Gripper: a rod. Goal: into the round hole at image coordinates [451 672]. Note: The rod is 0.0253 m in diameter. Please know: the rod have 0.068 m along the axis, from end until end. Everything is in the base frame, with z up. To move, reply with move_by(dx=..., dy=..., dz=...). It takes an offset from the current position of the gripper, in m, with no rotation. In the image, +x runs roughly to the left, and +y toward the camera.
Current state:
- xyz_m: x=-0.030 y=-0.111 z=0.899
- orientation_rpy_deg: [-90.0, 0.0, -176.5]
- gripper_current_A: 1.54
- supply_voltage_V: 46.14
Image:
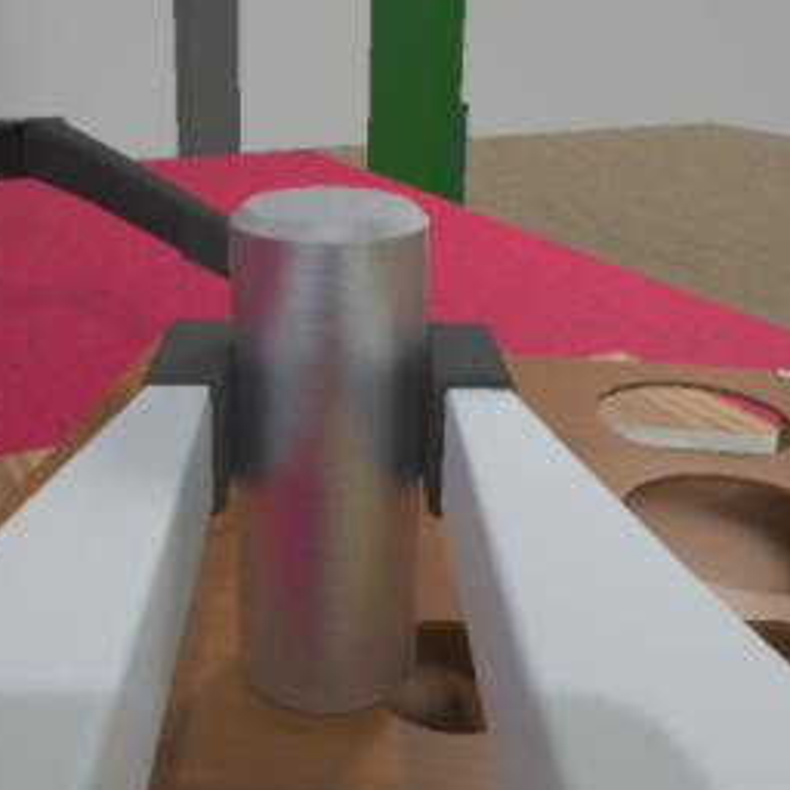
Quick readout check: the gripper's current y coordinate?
-0.111 m
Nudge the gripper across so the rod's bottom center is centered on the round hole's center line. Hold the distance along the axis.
move_by(dx=-0.018, dy=0.000, dz=0.000)
